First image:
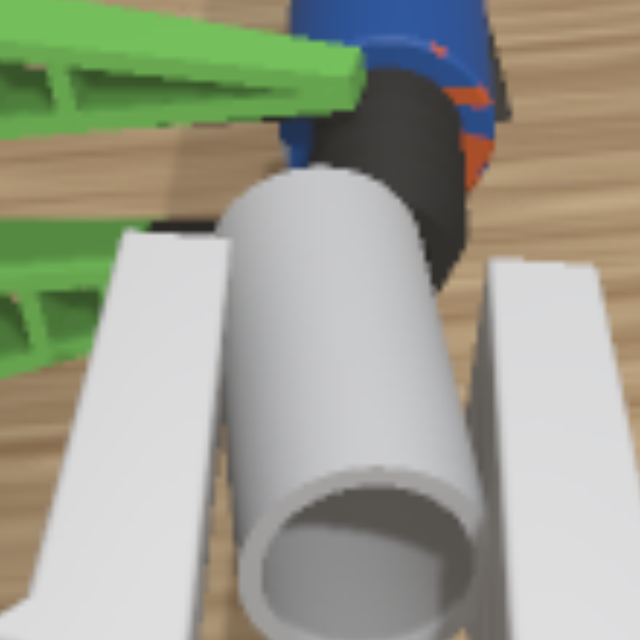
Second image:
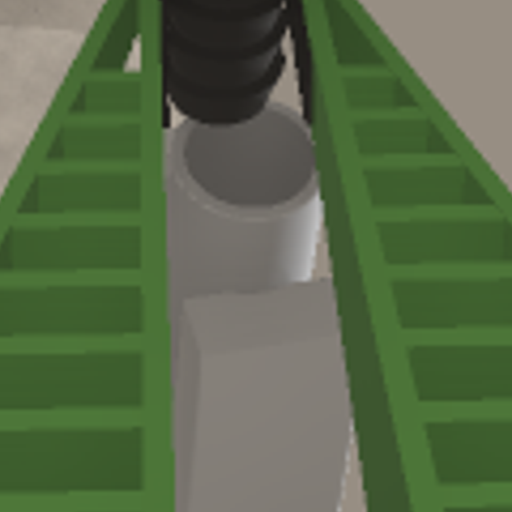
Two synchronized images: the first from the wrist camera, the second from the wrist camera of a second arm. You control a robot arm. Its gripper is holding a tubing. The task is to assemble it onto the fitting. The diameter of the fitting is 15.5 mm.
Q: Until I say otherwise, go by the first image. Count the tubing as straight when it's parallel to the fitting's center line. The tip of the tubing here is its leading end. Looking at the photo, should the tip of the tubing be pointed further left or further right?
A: It should be pointed further right.
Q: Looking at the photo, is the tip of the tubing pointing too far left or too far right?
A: It's pointing too far left.
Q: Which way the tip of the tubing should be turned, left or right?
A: It should be turned to the right.
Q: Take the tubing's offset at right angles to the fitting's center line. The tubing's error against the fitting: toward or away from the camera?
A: Toward
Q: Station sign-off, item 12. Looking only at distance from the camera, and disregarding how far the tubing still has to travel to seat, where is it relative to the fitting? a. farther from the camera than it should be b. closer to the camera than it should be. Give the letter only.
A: b
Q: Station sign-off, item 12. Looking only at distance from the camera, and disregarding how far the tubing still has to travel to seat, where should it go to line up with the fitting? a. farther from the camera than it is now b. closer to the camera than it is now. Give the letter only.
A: a
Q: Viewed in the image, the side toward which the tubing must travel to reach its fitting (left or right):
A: Right
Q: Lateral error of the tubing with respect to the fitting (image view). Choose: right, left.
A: Left
